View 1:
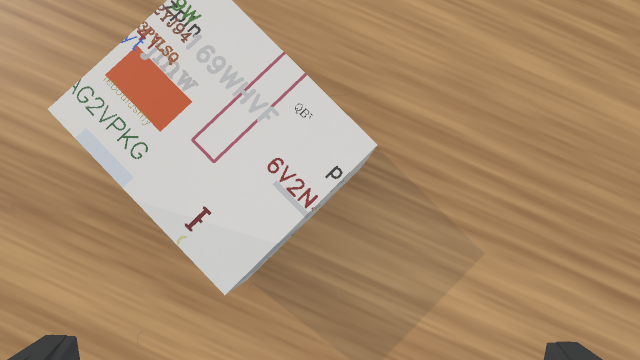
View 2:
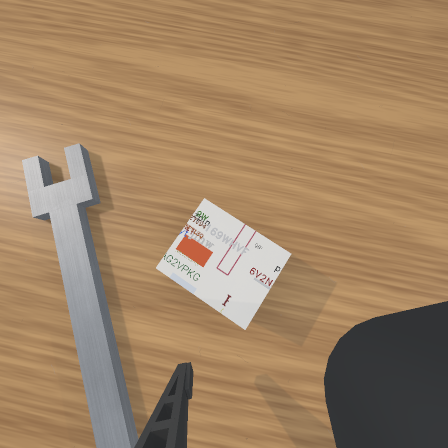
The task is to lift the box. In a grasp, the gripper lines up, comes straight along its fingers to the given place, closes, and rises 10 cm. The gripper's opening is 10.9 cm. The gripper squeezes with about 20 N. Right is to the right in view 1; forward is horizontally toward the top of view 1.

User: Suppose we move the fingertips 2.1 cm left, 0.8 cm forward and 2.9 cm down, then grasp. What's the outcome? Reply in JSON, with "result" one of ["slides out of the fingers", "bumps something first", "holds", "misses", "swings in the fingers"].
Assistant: {"result": "misses"}
